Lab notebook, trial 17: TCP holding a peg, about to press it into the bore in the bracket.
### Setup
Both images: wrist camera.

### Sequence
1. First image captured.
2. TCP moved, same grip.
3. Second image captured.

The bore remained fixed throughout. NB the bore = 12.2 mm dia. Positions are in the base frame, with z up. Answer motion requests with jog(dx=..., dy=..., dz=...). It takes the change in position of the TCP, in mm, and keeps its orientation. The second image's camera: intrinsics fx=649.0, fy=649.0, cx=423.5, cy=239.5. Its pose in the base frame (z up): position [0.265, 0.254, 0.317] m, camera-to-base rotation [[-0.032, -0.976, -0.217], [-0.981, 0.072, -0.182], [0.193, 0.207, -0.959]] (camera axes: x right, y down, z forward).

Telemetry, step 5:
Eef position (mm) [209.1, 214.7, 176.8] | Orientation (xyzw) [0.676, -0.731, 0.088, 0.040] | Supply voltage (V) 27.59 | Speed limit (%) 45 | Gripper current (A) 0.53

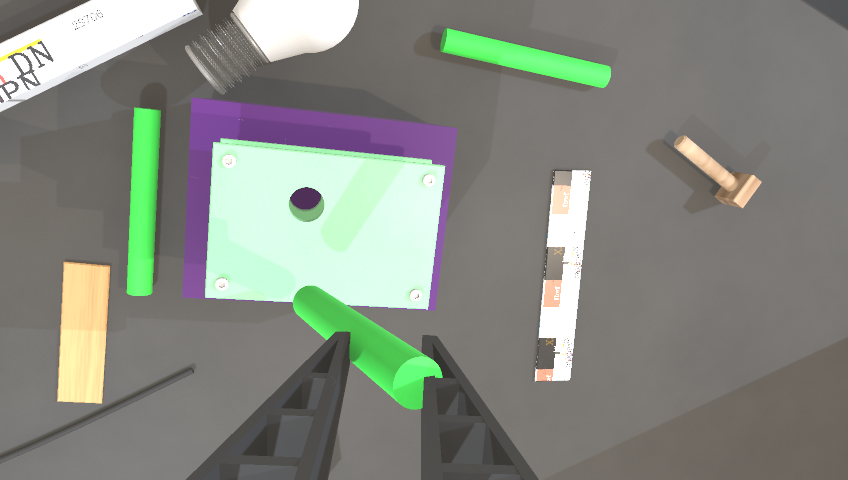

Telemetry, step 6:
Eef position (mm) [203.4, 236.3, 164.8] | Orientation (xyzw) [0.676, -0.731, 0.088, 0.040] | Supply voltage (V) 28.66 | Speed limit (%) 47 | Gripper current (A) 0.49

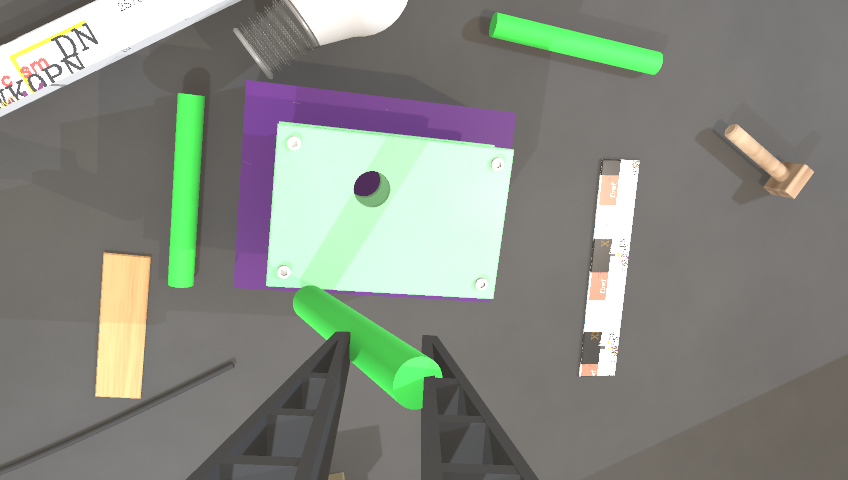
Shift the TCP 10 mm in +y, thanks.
jog(dx=0.0, dy=10.0, dz=0.0)
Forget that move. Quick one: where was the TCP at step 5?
[209.1, 214.7, 176.8]
